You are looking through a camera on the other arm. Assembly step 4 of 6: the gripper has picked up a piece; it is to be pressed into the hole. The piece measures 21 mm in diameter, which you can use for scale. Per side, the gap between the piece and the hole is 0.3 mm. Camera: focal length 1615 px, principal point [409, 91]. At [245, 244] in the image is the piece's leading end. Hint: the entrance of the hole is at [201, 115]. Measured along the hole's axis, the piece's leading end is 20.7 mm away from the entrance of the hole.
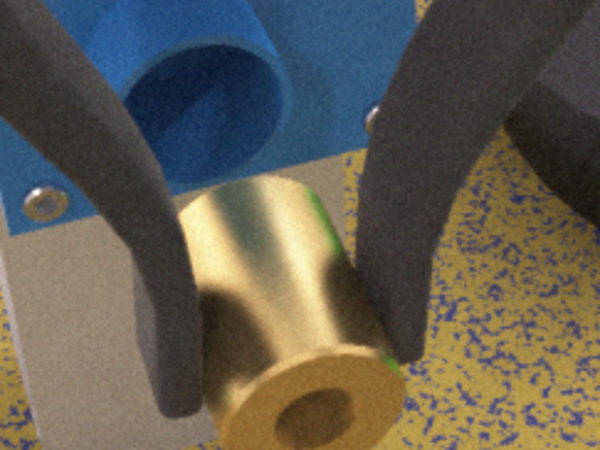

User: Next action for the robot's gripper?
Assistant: Move the piece 1.7 mm right and 3.6 mm toward the camera. Then push it straight in.

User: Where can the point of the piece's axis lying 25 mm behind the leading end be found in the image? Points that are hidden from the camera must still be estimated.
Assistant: [308, 399]

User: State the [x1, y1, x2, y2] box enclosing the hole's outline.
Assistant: [117, 45, 282, 182]

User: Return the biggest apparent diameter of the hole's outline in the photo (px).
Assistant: 171 px

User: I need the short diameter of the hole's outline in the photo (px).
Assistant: 129 px

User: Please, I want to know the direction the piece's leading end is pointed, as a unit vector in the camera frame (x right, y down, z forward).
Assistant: [-0.34, -0.60, 0.72]

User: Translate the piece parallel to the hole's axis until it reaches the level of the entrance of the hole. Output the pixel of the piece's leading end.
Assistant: [198, 140]

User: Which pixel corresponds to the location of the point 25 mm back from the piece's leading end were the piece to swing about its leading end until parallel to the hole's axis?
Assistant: [312, 393]

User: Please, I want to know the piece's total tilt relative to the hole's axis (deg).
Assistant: 2 deg

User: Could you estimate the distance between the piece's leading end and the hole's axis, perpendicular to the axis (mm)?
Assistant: 4.0 mm
